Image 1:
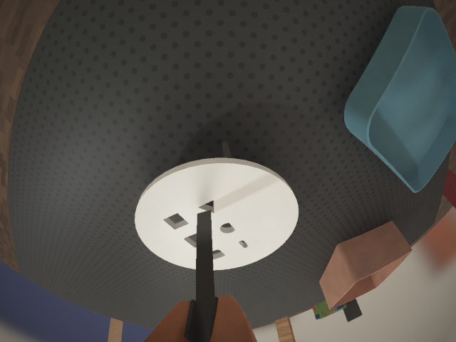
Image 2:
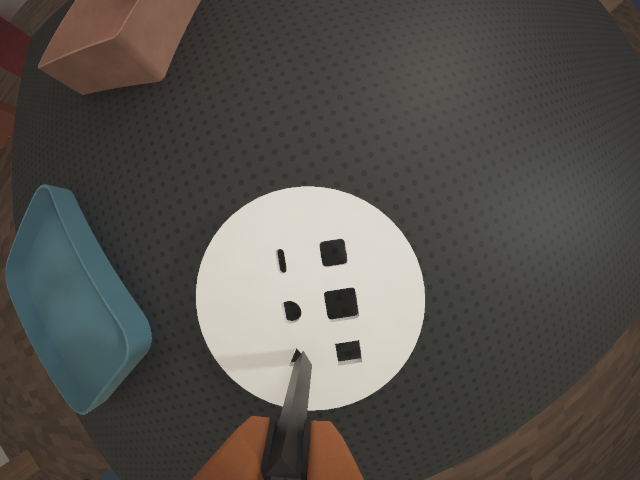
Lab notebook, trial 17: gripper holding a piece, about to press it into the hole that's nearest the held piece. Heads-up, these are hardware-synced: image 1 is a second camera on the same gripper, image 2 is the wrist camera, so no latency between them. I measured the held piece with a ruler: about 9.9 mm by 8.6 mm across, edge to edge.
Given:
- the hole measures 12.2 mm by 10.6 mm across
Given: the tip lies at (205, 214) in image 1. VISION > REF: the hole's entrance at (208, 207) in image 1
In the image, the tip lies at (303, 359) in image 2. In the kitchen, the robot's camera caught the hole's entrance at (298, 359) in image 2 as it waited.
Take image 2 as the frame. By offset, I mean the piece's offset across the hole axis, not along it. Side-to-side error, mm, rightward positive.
2.4 mm

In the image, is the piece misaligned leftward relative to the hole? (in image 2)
No

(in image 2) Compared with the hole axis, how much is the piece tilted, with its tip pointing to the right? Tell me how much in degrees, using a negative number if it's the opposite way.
-1

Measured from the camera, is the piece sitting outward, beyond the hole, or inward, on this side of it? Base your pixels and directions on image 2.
Inward

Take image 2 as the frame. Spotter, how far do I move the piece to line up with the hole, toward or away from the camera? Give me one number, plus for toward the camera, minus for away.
-2.5 mm

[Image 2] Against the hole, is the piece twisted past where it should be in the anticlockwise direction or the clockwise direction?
clockwise

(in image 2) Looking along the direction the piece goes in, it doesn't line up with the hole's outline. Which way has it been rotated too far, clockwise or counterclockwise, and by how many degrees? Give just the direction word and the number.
clockwise 10

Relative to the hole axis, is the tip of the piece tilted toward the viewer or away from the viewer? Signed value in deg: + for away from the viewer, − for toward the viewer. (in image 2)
1
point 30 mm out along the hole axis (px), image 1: (210, 244)
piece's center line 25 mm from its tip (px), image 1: (206, 245)
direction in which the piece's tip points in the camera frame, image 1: [-0.08, -0.59, 0.81]
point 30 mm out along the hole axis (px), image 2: (291, 384)
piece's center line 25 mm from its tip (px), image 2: (299, 380)
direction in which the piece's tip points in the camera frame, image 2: [0.01, 0.03, 1.00]
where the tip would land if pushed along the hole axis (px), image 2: (303, 357)
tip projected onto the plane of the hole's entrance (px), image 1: (205, 210)

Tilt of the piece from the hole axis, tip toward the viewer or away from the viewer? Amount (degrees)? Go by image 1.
toward, 1°
